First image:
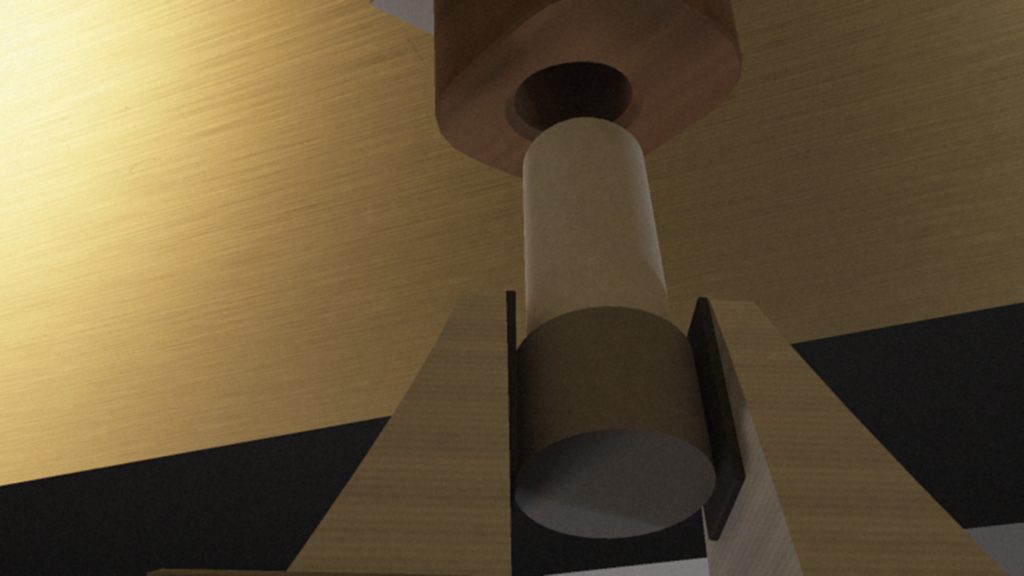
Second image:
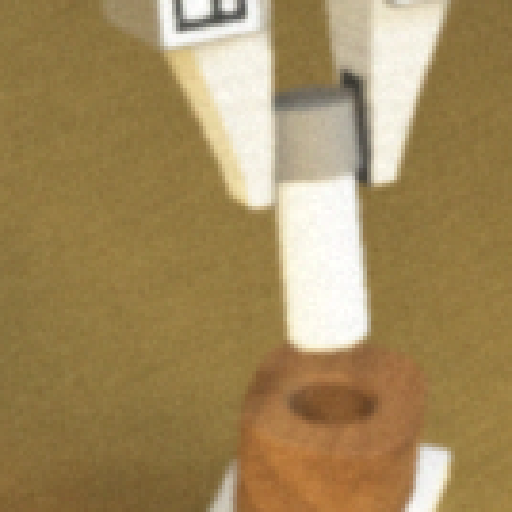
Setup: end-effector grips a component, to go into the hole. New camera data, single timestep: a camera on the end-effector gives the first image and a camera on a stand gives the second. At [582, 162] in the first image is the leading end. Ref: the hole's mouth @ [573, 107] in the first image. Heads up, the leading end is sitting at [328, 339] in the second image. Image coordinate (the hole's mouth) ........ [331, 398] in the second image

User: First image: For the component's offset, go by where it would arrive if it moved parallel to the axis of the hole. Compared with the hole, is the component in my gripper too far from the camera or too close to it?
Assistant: It's too close to the camera.
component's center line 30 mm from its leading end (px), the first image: [604, 387]

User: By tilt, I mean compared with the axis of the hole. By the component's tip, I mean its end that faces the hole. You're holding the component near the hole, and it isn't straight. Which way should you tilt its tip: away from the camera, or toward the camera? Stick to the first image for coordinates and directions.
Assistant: toward

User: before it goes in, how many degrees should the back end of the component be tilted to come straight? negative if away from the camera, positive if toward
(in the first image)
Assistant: -18°
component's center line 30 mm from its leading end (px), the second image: [312, 157]
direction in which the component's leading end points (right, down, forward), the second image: [0.13, 0.90, 0.41]
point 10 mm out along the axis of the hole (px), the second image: [336, 347]

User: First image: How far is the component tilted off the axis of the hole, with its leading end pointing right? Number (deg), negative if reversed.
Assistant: 0
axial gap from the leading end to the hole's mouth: 10 mm
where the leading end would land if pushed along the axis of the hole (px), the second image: [323, 388]
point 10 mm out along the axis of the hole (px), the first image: [581, 182]
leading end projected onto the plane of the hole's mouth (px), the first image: [575, 89]
